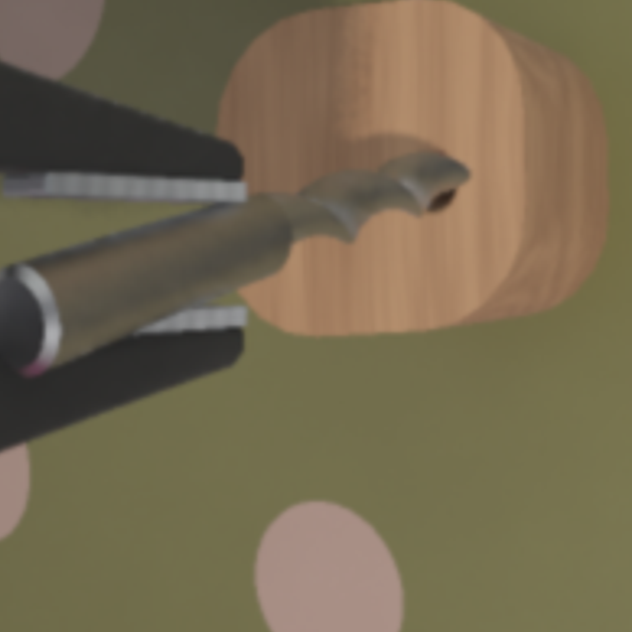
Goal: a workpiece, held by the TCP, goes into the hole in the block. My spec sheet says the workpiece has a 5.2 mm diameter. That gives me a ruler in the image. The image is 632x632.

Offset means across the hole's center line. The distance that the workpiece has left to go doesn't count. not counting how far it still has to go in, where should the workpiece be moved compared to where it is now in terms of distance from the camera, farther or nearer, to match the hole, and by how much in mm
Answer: farther, 6 mm

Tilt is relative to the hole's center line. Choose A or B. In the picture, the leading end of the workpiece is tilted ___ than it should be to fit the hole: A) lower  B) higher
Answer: B

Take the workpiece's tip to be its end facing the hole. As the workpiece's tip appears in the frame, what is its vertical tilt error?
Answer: Tip tilted up
